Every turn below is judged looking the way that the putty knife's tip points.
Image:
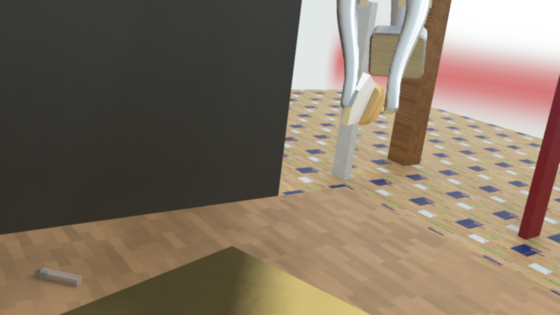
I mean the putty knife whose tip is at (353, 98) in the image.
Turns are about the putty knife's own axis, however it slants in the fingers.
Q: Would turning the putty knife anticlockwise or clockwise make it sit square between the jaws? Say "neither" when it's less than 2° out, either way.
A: Clockwise
